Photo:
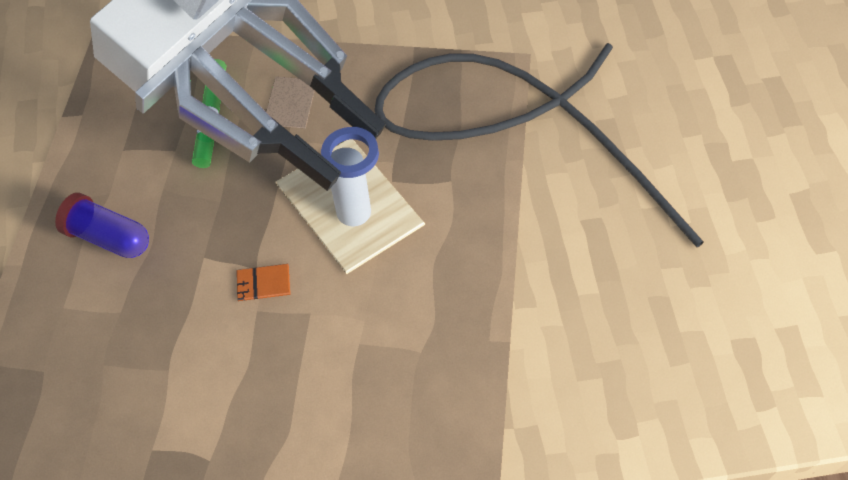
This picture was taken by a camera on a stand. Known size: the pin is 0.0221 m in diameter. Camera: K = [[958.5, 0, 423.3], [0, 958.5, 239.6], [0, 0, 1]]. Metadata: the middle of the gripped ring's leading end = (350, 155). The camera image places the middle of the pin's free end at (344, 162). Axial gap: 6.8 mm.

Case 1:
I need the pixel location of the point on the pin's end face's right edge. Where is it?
(363, 159)
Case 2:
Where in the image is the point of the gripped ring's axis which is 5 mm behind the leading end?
(349, 150)
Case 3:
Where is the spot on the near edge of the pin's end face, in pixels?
(347, 177)
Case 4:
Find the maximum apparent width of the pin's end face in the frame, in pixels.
37
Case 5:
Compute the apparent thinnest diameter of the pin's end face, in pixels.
30
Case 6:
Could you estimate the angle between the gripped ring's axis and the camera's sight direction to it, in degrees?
37
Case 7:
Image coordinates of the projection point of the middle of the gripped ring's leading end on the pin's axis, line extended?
(343, 155)
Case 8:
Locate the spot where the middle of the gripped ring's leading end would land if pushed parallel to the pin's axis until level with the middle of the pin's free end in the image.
(351, 161)
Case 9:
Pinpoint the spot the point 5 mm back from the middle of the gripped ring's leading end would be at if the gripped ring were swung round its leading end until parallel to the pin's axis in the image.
(349, 150)
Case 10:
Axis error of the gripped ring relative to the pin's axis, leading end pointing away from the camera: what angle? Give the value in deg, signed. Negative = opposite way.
-1
